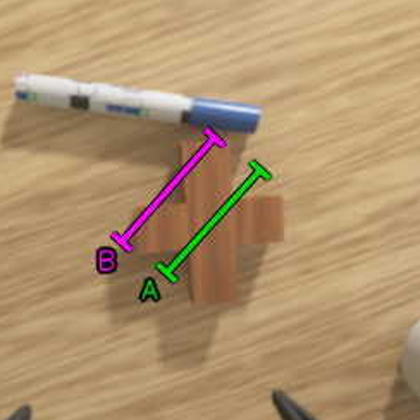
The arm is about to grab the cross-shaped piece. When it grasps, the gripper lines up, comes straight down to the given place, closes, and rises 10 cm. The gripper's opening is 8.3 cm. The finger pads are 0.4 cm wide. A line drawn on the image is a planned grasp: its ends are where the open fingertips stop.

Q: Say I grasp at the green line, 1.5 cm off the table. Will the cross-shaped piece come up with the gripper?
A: Yes.
